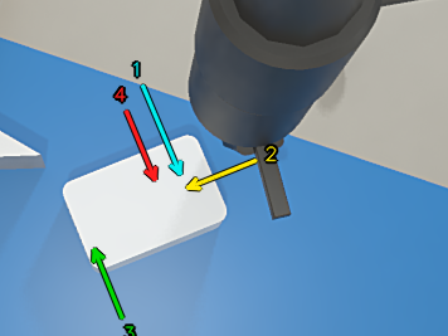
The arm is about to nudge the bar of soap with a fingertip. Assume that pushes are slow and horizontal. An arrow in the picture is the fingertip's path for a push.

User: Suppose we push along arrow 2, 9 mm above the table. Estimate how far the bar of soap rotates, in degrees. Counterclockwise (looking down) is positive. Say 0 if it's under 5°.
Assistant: 0
